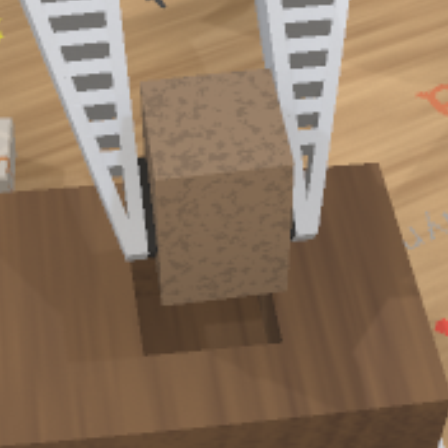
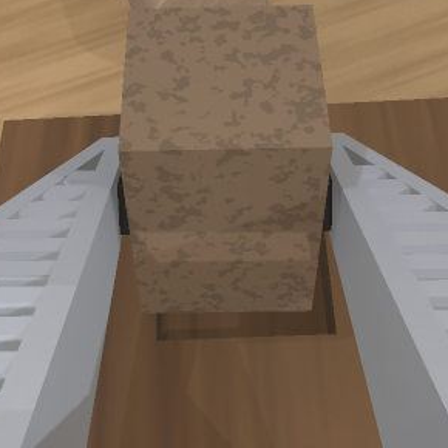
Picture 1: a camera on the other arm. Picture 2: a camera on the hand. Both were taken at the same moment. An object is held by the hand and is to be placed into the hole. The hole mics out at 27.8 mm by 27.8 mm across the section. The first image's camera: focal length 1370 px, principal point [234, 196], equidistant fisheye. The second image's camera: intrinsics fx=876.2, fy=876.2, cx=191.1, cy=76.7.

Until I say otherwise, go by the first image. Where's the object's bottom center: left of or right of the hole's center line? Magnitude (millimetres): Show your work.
Bottom at [215, 249], hole at [203, 295]
Gap along the axis ≈ 10.5 mm
Pushed straight in, it lands at [213, 283]
Its miss has a component of 9.5 px right
Scale that way ≈ 4.89 px/mm
Offset = 9.5 / 4.89 = 1.9 mm
Final answer: right, 1.9 mm
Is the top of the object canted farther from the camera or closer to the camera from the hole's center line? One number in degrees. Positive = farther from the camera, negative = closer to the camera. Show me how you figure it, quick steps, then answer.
Bottom at [215, 249]
30 mm back along its center line: [215, 148]
If it were straight, that would be at [221, 142]
The difference has a component of 5.9 px closer to the camera
At about 3.82 px/mm, that's 5.9 / 3.82 = 1.5 mm
Its top leans asin(1.5 / 30) = 3° that way, so its bottom points farther from the camera
Final answer: -3
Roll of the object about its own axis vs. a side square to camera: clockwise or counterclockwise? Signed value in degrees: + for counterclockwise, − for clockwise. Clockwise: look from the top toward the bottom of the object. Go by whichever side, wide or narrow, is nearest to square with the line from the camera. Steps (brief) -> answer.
Across its bottom, its midline runs from [154, 256] to [276, 242]
Square to the camera, that would run from [154, 250] to [277, 249]
So it's rolled about 8° counterclockwise
Final answer: 8
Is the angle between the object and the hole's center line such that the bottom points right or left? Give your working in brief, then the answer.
Bottom at [215, 249]
30 mm back along its center line: [215, 148]
If it were straight, that would be at [221, 142]
The difference has a component of 6.3 px left
At about 5.46 px/mm, that's 6.3 / 5.46 = 1.2 mm
Its top leans asin(1.2 / 30) = 2° that way, so its bottom points right
Final answer: right
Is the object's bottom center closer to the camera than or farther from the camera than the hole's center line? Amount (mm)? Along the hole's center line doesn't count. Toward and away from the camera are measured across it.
farther, 3.3 mm
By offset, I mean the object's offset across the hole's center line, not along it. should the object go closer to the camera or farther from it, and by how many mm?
closer to the camera, 3.3 mm
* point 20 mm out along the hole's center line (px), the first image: [206, 229]
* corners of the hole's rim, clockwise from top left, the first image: [128, 250], [259, 238], [282, 342], [143, 356]
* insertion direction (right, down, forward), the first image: [-0.05, 0.69, 0.73]
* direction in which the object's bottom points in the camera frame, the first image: [-0.01, 0.65, 0.76]
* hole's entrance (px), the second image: [242, 257]
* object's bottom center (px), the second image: [224, 240]
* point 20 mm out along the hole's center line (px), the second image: [237, 188]
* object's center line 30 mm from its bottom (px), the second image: [222, 109]
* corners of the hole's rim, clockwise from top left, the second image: [160, 191], [318, 183], [336, 334], [156, 340]
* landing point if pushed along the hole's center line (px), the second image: [227, 274]
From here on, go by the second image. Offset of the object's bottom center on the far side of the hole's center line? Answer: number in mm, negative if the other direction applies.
-2.8
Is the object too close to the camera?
Yes.
